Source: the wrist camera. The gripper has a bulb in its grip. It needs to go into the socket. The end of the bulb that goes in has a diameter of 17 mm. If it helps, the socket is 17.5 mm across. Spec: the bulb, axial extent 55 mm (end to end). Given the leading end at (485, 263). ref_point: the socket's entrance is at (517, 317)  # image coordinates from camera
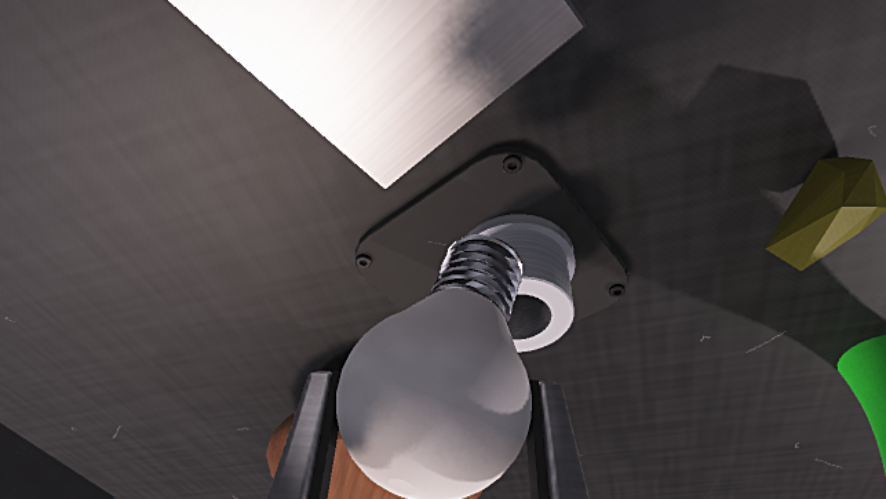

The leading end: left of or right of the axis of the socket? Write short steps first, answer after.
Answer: Leading end at (485, 263), socket at (517, 317)
Gap along the axis ≈ 10.4 mm
Pushed straight in, it lands at (485, 232)
Its miss has a component of 29.0 px left
Scale that way ≈ 4.19 px/mm
Offset = 29.0 / 4.19 = 6.9 mm
So: Left
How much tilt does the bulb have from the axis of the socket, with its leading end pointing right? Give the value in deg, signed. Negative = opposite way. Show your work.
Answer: Leading end at (485, 263)
50 mm back along its center line: (411, 462)
If it were straight, that would be at (487, 474)
The difference has a component of 75.8 px left
At about 6.1 px/mm, that's 75.8 / 6.1 = 12.4 mm
Its tail end leans asin(12.4 / 50) = 14° that way, so its leading end points right
So: 14
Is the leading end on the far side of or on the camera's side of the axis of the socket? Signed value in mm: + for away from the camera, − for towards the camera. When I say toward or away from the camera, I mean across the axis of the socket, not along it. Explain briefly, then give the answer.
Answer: Leading end at (485, 263), socket at (517, 317)
Gap along the axis ≈ 10.4 mm
Pushed straight in, it lands at (485, 232)
Its miss has a component of 87.0 px towards the camera
Scale that way ≈ 3.01 px/mm
Offset = 87.0 / 3.01 = 28.9 mm
So: -28.9
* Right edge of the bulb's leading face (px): (521, 267)
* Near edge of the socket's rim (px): (516, 294)
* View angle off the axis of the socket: 48 degrees
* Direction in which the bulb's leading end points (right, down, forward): [0.31, -0.75, 0.58]
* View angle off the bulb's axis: 44 degrees
